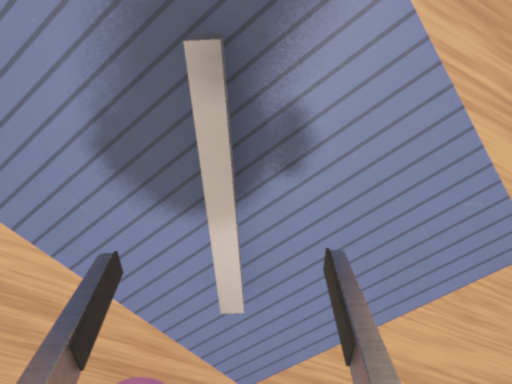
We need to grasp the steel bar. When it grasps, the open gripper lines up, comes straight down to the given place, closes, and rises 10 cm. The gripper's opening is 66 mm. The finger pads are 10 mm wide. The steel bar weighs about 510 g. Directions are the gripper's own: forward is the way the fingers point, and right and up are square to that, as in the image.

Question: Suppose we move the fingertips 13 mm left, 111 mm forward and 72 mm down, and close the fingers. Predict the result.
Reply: It's held firmly, and lifts cleanly.

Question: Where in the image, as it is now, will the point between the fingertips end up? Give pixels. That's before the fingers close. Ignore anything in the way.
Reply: (219, 227)

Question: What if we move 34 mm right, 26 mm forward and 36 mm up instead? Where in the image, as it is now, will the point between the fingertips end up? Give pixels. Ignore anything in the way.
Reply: (323, 124)

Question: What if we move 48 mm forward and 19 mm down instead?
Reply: (231, 218)

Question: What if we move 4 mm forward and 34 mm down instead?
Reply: (228, 320)

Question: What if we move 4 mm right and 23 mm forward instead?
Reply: (238, 217)
